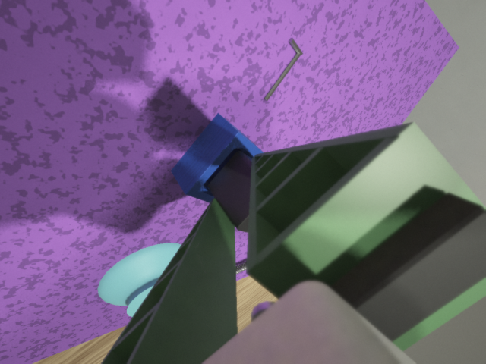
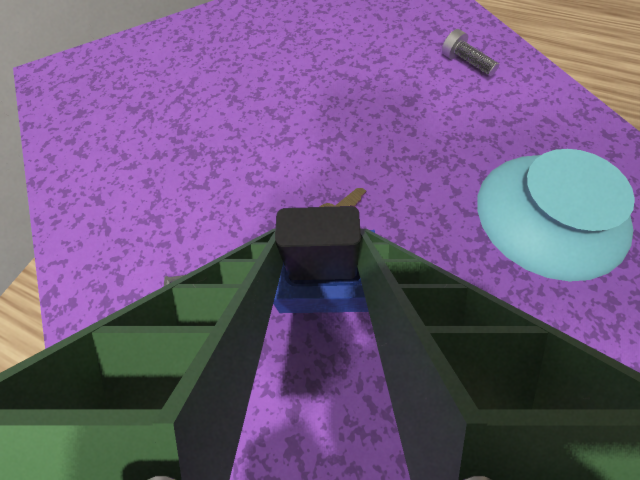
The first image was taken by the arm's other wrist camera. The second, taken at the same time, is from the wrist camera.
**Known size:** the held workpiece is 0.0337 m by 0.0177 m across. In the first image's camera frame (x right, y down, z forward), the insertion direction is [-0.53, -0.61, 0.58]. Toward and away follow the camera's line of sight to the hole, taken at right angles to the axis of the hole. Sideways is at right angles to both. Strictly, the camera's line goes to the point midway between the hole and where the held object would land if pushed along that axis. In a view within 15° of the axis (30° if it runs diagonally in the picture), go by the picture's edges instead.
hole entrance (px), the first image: [228, 173]
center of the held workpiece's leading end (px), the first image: [229, 172]
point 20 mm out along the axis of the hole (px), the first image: [244, 192]
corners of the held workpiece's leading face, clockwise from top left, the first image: [238, 149], [251, 159], [221, 193], [206, 186]
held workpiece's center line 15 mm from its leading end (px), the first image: [241, 186]
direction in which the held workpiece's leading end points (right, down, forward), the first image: [-0.53, -0.61, 0.58]
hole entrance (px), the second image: [324, 263]
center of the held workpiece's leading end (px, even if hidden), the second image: [322, 263]
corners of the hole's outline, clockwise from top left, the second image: [289, 245], [359, 244], [361, 281], [287, 282]
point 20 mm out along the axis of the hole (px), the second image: [322, 245]
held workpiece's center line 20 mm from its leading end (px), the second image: [320, 245]
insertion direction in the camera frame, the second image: [0.06, 0.44, 0.90]
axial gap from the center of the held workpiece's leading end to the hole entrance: 0 mm
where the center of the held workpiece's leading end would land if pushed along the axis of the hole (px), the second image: [322, 263]
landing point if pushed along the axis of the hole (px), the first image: [229, 172]
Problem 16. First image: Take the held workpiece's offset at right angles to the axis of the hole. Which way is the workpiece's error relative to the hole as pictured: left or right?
Right
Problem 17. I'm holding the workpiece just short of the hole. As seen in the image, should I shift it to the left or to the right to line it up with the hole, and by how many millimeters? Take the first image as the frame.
To the left, 1 mm
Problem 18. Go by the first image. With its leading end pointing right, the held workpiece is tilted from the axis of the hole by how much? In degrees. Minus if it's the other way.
0
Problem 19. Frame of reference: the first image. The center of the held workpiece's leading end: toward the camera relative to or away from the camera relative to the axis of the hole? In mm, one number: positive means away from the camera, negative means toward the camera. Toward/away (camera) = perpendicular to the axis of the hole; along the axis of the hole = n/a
0
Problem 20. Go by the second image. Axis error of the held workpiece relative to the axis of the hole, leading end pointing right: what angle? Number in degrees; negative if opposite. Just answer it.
0
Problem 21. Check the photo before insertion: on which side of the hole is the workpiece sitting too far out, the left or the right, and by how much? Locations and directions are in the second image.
The left, 1 mm
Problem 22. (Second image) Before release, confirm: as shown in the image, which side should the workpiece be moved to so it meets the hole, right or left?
Right
